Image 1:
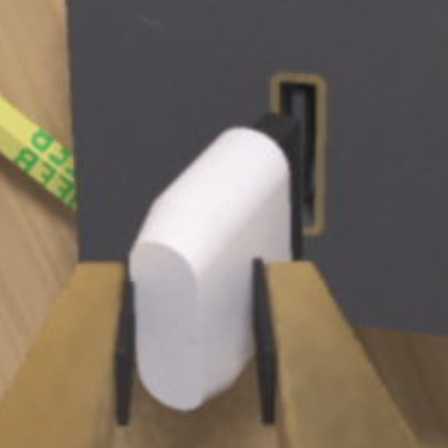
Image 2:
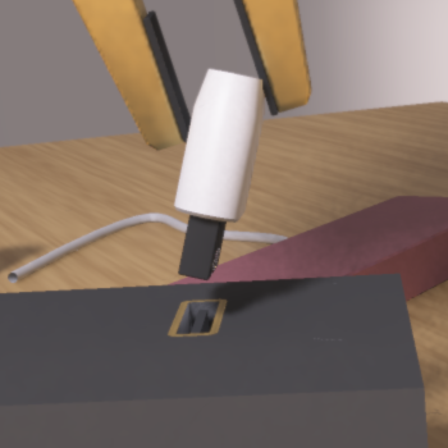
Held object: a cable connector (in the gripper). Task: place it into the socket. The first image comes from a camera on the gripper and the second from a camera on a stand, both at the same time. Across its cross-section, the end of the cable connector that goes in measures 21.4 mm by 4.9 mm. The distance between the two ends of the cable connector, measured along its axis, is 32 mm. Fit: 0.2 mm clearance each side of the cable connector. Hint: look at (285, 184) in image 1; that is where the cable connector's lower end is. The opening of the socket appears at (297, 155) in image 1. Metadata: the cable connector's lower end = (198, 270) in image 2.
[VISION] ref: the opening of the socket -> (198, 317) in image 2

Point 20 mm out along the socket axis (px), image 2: (190, 192)
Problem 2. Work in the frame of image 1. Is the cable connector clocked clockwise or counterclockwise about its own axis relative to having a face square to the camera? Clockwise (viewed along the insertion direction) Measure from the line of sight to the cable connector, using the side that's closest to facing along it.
Counterclockwise
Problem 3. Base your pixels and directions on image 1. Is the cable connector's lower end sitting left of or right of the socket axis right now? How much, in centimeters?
0.01 cm left
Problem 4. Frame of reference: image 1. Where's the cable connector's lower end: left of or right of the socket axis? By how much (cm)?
0.01 cm left
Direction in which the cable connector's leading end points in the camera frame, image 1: [0.47, -0.36, 0.81]
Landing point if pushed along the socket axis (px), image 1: (294, 161)
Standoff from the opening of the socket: 0.73 cm
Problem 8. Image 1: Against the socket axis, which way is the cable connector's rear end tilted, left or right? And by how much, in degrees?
12 deg left
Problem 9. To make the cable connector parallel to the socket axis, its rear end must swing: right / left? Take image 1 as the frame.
Right
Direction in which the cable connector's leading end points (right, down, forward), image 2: [-0.20, 0.98, -0.02]
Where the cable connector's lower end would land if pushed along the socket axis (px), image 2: (201, 315)
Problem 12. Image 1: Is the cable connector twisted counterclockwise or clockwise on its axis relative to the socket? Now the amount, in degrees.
0 deg
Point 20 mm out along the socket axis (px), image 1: (271, 225)
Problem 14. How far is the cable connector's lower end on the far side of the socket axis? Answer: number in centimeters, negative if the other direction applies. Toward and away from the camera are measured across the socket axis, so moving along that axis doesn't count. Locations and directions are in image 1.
0.10
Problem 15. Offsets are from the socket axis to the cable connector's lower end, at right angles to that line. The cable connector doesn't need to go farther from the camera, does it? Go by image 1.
No, it doesn't.
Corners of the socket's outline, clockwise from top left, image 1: (279, 80), (317, 83), (314, 227), (277, 223)
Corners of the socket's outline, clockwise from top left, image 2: (188, 302), (220, 300), (209, 333), (175, 334)
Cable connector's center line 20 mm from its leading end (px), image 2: (223, 147)
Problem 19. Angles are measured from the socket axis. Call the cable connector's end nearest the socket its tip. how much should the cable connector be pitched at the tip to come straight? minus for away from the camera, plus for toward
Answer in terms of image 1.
-10°
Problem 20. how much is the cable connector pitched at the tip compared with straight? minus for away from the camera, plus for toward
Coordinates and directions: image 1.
+10°
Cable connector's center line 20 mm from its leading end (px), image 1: (215, 268)
